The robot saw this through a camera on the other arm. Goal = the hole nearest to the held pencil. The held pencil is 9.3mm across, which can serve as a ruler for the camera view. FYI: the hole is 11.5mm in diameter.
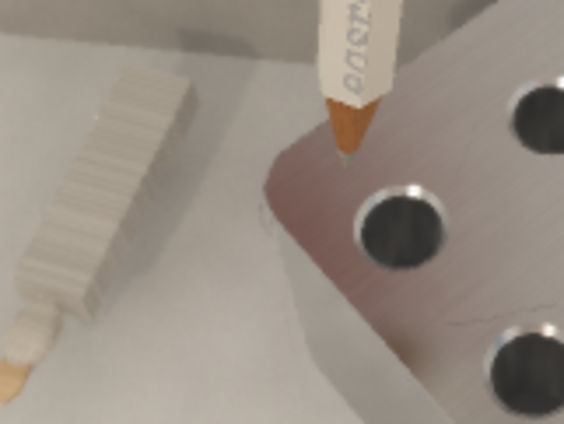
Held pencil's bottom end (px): (346, 165)
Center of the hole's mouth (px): (401, 227)
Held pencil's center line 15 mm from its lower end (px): (352, 93)
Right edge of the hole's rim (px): (442, 220)
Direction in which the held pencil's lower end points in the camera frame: [-0.13, 0.64, 0.76]
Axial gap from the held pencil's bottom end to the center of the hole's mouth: 24 mm
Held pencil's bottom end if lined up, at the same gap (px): (388, 138)
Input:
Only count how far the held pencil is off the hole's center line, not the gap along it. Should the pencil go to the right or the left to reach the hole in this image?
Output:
The right
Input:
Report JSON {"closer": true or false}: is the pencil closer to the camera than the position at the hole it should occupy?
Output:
{"closer": true}
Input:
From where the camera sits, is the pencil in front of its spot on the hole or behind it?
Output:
in front
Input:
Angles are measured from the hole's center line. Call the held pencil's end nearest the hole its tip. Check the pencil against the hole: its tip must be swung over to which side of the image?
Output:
Right
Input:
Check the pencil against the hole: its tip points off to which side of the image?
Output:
Left
